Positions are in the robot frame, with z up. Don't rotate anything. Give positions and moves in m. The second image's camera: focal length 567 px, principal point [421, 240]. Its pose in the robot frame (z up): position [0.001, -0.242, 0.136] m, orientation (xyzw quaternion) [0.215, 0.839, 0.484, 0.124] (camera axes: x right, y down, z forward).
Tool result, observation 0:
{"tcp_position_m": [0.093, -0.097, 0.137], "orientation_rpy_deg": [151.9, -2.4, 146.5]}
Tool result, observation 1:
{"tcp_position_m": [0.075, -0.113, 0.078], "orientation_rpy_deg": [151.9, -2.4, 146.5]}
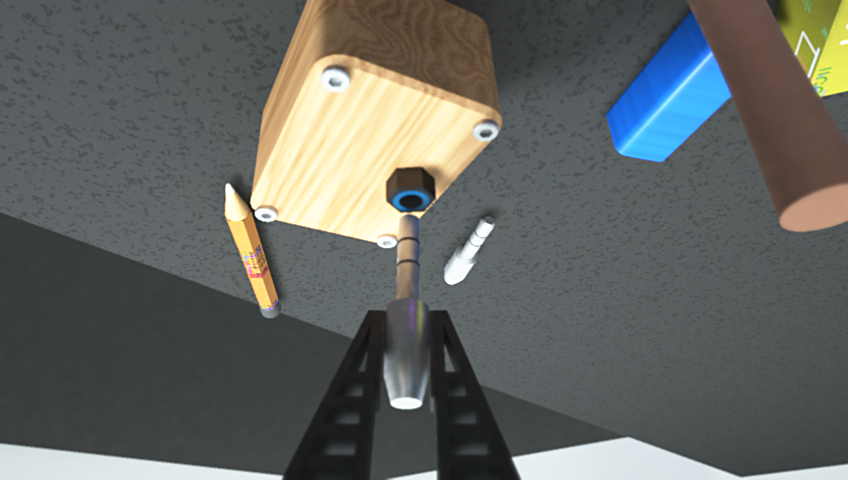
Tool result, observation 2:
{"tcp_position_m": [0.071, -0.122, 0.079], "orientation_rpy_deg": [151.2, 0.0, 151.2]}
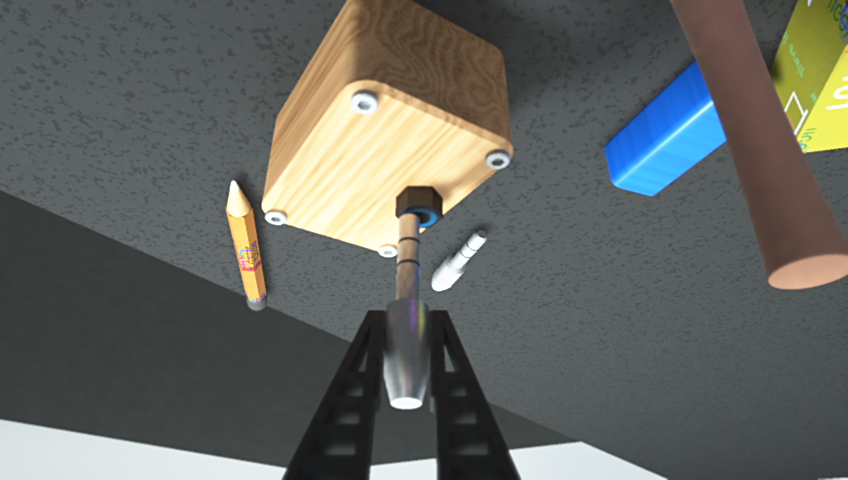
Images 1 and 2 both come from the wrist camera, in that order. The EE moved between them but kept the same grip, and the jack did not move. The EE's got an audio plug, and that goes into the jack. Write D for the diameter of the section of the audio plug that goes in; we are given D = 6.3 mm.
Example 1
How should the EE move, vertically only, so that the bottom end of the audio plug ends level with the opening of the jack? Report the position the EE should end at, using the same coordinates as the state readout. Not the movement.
[0.071, -0.122, 0.077]

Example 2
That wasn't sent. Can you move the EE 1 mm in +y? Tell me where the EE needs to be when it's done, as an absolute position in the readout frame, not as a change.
[0.071, -0.121, 0.079]

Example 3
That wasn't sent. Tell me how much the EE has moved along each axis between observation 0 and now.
[-0.022, -0.025, -0.058]
